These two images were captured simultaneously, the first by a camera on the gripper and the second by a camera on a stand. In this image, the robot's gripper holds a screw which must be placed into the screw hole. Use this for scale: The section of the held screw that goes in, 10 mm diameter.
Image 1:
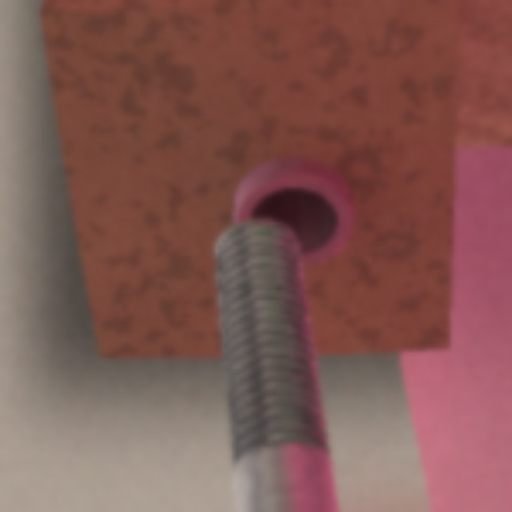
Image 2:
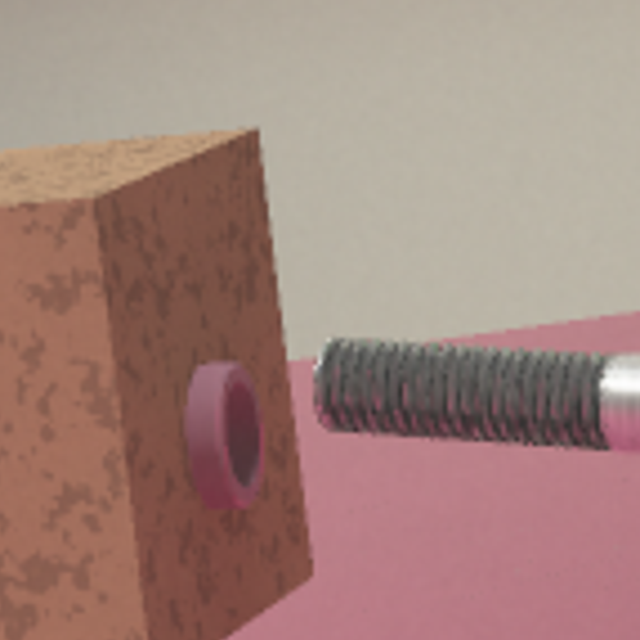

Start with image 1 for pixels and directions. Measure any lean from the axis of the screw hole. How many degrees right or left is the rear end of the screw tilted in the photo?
6° right.
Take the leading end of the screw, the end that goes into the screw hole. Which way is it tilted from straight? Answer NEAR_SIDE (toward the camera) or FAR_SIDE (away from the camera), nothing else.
NEAR_SIDE
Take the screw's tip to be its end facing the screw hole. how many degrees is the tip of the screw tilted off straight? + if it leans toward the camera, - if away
+7°
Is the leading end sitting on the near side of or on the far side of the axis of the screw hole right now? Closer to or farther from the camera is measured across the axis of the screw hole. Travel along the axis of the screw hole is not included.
Near side
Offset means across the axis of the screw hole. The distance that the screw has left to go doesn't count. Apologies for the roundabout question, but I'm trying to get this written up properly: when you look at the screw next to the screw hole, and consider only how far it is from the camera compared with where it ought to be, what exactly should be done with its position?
Move it farther from the camera
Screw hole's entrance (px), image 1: (294, 222)
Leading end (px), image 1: (257, 247)
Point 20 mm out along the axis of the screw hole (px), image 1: (292, 333)
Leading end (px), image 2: (330, 383)
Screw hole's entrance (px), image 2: (242, 434)
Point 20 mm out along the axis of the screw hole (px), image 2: (429, 422)
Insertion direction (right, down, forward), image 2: [-0.92, 0.12, 0.37]
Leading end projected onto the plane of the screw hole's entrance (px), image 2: (248, 389)
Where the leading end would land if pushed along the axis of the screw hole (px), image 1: (259, 201)
